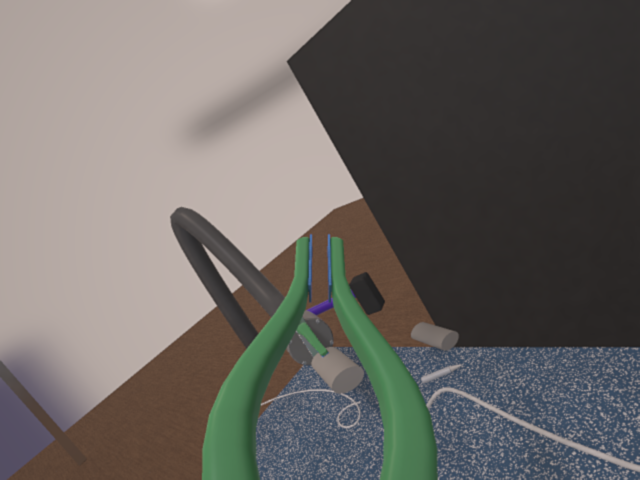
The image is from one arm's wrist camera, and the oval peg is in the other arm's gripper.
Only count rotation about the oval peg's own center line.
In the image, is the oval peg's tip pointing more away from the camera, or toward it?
Toward

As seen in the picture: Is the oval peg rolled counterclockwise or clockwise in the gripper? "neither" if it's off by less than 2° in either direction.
Clockwise

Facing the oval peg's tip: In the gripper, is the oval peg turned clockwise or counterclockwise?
Clockwise

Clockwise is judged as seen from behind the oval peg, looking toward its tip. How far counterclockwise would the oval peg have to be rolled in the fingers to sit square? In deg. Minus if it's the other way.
-6

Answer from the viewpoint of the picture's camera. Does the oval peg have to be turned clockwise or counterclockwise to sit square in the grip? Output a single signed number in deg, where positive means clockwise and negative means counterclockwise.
-6
